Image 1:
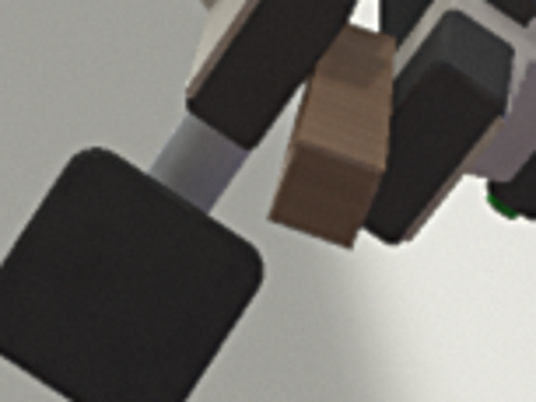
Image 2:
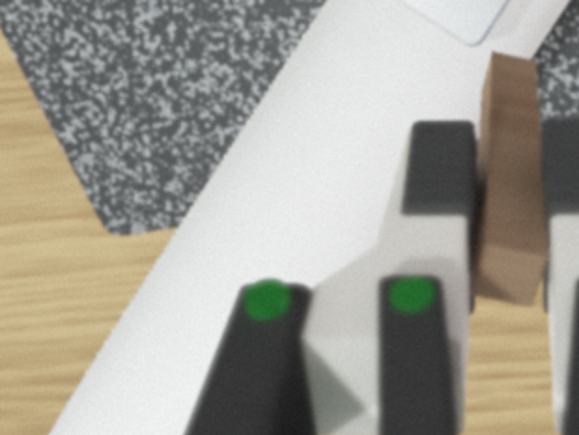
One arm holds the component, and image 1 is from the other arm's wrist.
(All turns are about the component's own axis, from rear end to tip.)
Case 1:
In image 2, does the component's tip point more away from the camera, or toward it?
Away
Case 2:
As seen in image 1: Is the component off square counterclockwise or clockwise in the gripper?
Counterclockwise
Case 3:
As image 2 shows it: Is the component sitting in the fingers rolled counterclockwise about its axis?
No
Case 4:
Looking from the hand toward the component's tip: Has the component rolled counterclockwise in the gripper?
No
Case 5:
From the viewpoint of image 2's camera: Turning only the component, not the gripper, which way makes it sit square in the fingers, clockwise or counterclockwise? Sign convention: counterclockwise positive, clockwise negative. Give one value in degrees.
14
